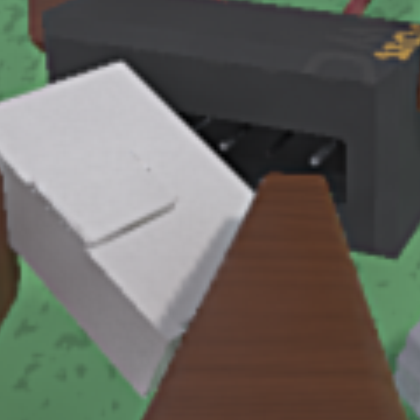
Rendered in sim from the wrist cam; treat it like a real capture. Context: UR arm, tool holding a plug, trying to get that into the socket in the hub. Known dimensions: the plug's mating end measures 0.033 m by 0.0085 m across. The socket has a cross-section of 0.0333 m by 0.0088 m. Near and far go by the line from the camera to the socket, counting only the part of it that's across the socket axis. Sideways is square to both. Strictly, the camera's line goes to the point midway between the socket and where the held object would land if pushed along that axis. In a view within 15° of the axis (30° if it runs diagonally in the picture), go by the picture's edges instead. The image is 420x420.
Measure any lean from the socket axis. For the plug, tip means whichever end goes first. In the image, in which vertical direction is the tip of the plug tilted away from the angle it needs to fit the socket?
Down

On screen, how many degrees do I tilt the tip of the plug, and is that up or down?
12°, up

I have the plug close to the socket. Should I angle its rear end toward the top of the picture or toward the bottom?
Bottom

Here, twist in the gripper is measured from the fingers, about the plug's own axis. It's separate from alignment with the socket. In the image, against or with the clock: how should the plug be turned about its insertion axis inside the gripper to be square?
against the clock

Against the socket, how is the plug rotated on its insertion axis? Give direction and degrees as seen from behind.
Clockwise 27°

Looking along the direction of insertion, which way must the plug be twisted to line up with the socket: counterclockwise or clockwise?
counterclockwise

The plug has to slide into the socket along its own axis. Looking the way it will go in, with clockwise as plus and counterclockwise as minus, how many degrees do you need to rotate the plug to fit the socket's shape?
-27°

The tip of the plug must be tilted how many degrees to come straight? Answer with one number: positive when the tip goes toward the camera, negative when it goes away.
-12°

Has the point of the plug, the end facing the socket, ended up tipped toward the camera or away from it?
Toward the camera

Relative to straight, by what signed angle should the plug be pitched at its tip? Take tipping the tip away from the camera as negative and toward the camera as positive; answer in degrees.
-12°
